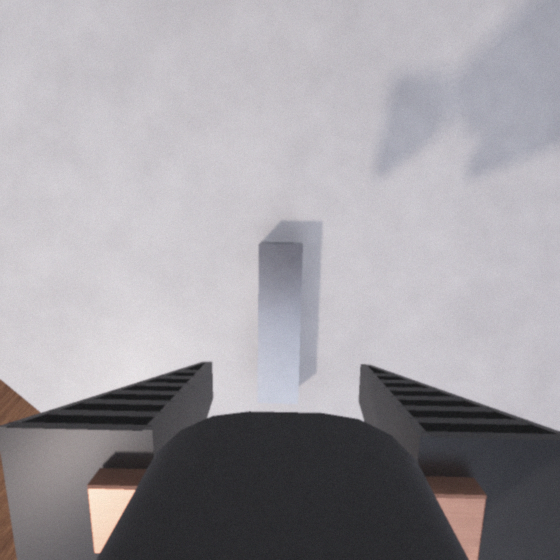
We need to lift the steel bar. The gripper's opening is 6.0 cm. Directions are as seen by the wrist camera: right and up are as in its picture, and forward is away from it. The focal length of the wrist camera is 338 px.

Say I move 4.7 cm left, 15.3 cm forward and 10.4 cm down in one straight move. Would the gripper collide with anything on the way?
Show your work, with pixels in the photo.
Path of the gripper's tip: (285, 381) to (228, 448)
Height above the table: 15.6 cm to 2.5 cm
Nothing is in the way.
Answer: No.

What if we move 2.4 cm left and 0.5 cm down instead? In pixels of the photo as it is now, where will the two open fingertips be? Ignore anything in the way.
(155, 392) and (301, 394)

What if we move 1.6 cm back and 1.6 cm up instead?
(204, 349) and (369, 352)

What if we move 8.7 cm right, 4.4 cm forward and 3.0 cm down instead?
(389, 411) and (501, 413)

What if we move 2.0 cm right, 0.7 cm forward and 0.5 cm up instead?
(263, 362) and (402, 365)
